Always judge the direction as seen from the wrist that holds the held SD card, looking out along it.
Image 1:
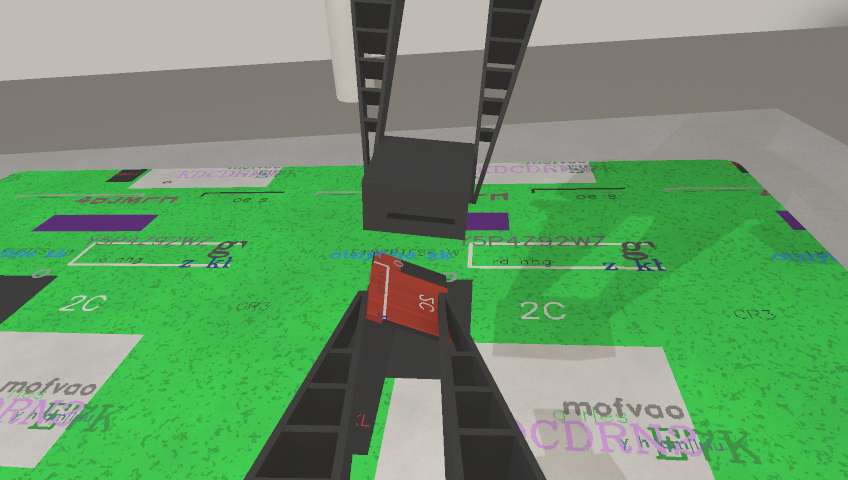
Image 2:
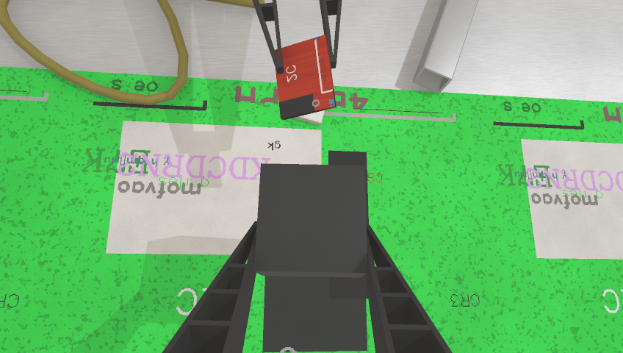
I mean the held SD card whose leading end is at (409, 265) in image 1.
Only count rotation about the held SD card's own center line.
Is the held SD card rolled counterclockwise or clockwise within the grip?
clockwise
